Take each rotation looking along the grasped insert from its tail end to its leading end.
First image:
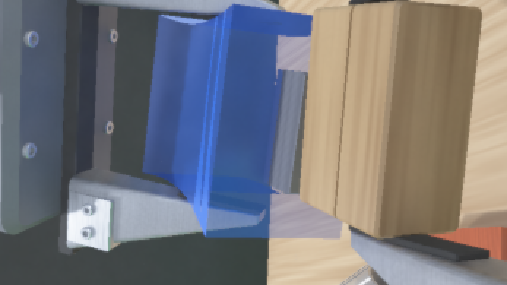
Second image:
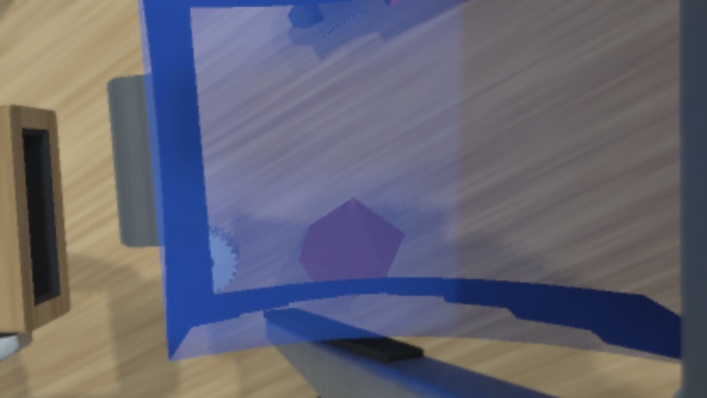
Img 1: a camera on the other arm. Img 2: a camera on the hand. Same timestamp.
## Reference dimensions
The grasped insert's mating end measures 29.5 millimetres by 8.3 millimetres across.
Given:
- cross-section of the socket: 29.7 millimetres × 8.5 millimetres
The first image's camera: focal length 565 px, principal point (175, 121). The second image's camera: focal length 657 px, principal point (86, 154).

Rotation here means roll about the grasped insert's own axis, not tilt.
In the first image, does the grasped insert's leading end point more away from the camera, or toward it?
toward
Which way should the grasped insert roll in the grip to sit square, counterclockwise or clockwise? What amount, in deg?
clockwise, 3°
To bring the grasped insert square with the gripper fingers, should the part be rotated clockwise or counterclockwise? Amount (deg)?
clockwise, 3°
